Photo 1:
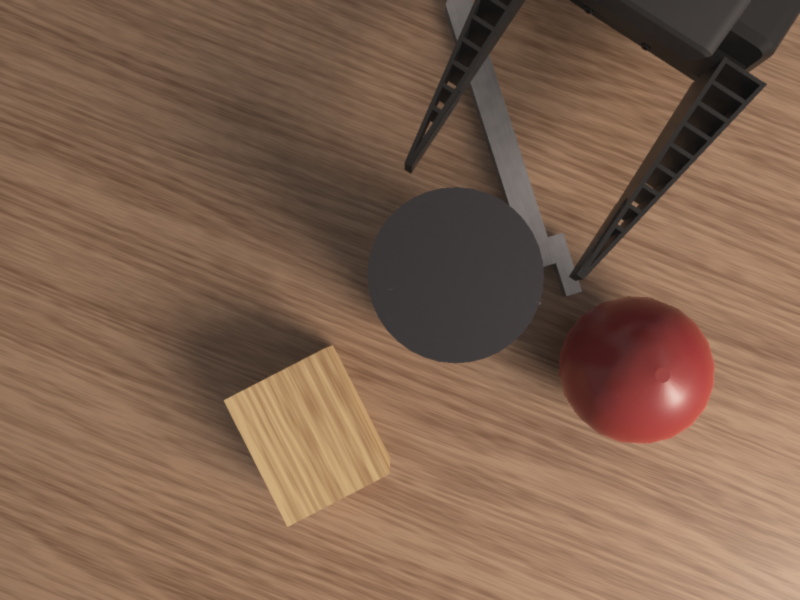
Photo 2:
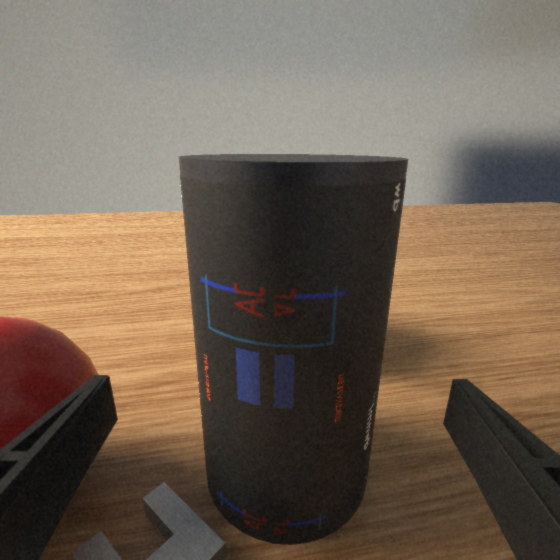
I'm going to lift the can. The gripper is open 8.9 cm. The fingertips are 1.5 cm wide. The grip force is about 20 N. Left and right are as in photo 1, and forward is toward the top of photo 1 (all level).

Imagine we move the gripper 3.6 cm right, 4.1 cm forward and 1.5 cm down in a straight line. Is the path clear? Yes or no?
Yes
